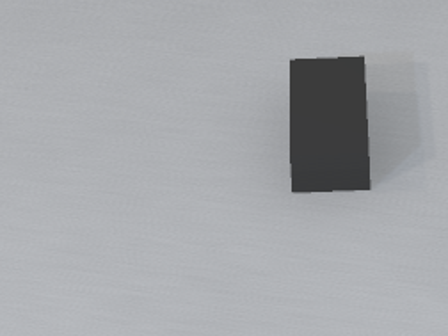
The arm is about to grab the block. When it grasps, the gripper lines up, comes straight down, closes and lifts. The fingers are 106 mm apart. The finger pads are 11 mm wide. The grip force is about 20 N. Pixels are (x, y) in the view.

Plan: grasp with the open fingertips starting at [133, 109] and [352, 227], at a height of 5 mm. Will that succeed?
No
